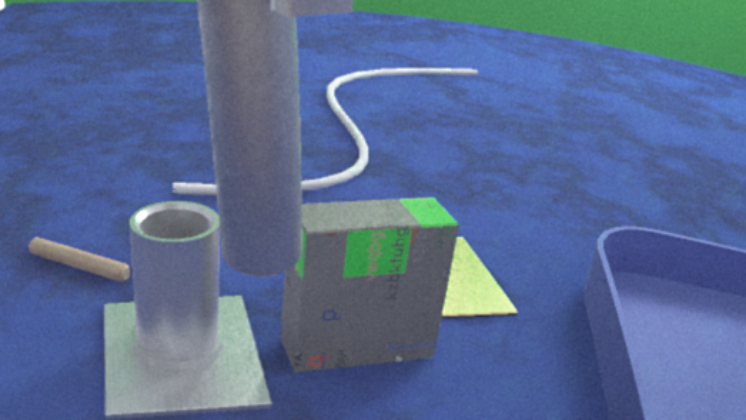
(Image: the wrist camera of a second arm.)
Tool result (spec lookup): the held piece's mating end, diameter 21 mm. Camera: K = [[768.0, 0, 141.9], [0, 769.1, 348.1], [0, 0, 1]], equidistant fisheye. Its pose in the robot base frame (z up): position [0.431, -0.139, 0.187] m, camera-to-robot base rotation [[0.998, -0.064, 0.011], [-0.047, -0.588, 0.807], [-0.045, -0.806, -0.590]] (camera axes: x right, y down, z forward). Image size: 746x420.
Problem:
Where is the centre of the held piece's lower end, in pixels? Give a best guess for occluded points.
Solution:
(262, 257)
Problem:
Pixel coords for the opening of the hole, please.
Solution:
(174, 220)
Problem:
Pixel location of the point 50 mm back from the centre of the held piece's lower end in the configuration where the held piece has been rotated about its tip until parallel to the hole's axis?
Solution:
(267, 71)
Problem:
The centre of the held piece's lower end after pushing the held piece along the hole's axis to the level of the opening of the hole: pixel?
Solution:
(261, 282)
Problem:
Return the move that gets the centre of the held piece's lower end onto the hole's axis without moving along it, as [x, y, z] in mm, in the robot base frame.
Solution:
[-20.0, 39.1, 0.0]
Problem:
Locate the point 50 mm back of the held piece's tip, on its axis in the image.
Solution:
(252, 80)
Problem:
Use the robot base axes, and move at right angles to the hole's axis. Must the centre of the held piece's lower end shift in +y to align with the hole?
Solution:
Yes
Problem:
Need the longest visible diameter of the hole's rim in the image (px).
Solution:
71 px
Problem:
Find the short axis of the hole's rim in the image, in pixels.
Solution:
32 px
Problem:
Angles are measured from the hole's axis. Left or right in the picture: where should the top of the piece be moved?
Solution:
Right
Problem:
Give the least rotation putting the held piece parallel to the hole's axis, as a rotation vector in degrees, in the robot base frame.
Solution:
[-6, 5, 0]
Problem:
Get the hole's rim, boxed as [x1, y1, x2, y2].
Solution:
[139, 205, 210, 236]
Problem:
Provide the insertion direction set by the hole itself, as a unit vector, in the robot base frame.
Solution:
[0.00, 0.00, -1.00]
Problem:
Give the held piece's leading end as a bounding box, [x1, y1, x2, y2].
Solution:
[230, 238, 294, 276]
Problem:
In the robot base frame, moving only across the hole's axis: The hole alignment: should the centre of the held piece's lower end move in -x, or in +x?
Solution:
-x
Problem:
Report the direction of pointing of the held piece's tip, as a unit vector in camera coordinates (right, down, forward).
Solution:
[0.13, 0.73, 0.67]
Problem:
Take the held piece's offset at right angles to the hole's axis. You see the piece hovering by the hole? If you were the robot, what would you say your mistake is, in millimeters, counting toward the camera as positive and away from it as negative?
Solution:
+36.2 mm
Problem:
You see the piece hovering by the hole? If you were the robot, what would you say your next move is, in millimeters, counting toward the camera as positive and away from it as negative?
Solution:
-36.2 mm
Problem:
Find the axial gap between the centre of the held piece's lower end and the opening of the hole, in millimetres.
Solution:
7.7 mm
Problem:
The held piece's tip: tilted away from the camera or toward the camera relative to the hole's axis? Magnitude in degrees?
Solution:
Away, 7°
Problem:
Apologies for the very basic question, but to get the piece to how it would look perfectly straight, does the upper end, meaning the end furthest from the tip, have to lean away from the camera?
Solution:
Yes
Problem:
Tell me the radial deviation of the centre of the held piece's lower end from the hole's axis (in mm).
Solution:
43.9 mm
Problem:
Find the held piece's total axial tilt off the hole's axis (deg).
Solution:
8°
